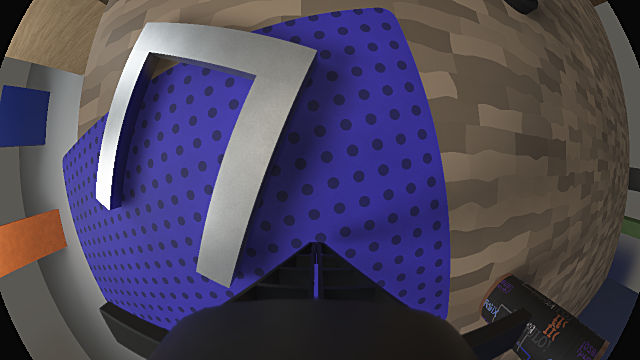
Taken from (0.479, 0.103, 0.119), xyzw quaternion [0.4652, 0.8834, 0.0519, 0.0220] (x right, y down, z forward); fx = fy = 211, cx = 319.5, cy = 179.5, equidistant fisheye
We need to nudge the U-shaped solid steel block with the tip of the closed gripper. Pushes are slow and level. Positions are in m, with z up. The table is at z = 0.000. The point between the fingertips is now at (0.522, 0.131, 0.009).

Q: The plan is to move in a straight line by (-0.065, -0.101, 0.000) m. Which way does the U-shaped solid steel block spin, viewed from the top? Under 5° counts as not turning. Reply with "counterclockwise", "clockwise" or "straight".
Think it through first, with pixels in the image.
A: The push goes from (316, 247) to (237, 57).
In the image, it goes mostly up.
The center of mass is at (176, 114).
The push's line passes right of the center of mass.
Pushing up, right of the center of mass, turns it counterclockwise.
Answer: counterclockwise
